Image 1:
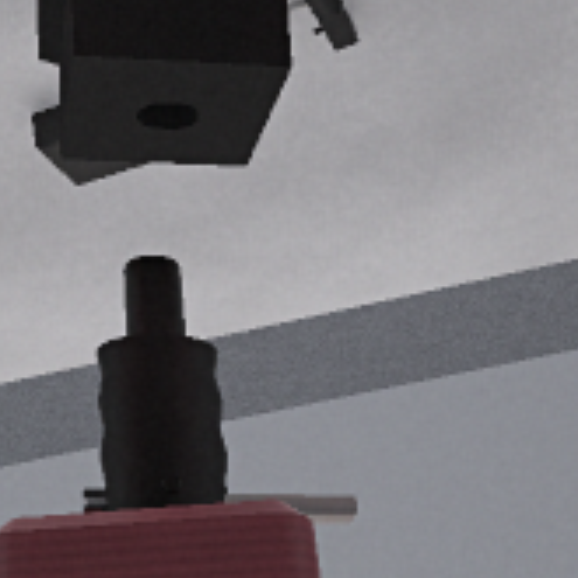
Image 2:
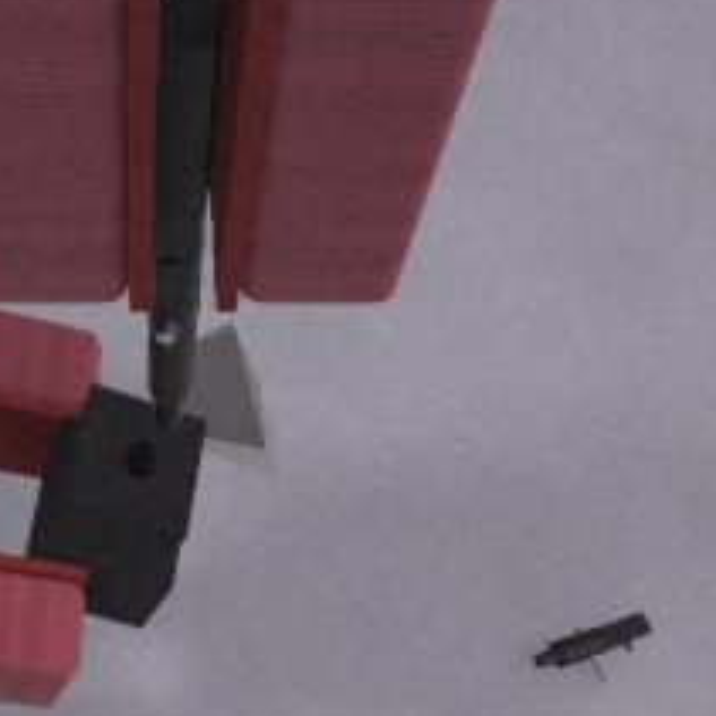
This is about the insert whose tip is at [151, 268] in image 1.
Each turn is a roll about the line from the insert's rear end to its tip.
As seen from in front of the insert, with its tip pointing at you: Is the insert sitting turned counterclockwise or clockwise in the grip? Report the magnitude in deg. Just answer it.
10° counterclockwise
